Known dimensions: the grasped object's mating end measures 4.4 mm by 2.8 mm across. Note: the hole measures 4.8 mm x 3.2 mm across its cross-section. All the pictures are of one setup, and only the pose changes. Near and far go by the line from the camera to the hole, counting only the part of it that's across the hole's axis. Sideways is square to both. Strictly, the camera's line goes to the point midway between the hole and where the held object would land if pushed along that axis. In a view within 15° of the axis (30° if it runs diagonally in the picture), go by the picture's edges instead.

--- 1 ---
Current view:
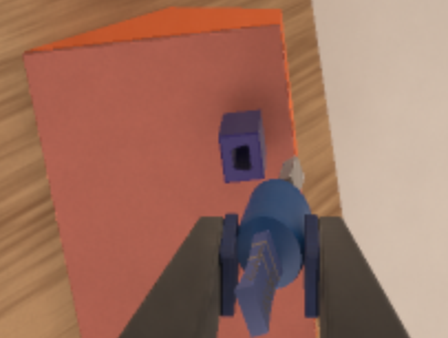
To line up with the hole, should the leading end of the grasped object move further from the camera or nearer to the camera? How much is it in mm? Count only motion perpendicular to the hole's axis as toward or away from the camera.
Further, 1 mm
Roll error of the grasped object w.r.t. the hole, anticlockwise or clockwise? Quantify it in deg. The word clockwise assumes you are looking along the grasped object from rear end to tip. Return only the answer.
Anticlockwise, 12 deg
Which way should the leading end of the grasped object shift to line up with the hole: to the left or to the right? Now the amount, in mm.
Left, 9 mm

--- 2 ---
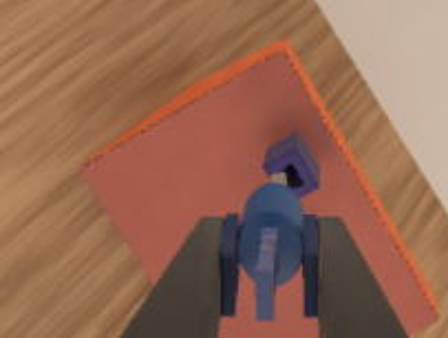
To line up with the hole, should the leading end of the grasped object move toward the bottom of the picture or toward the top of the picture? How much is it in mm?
Down, 3 mm
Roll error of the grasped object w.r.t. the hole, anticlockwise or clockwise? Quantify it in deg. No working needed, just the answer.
Clockwise, 29 deg
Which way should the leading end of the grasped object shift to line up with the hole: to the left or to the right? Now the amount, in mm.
Right, 2 mm

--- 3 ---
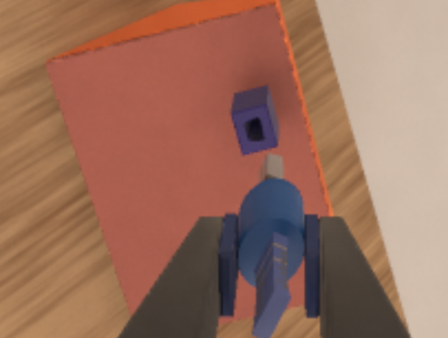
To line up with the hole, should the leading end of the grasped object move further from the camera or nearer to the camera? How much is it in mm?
Further, 1 mm
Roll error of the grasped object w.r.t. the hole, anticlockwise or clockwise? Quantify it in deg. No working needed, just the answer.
Clockwise, 40 deg
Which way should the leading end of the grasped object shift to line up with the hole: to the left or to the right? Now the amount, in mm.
Left, 3 mm

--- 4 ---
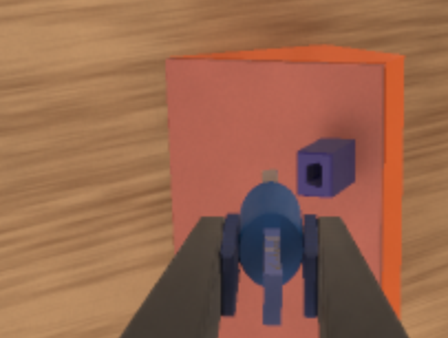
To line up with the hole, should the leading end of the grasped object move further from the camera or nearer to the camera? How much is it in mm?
Further, 3 mm
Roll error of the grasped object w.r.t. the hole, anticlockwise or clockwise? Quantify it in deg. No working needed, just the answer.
Clockwise, 3 deg
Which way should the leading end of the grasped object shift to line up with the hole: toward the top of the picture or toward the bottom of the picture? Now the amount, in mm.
Down, 3 mm
